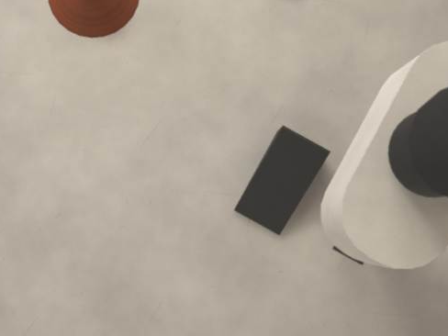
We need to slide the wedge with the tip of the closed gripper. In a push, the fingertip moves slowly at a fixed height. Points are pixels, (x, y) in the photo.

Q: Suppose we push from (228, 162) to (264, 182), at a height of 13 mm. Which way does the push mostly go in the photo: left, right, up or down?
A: right

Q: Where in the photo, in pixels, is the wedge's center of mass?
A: (286, 170)

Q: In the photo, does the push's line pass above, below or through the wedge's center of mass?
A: Below it

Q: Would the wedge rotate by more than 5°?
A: Yes.
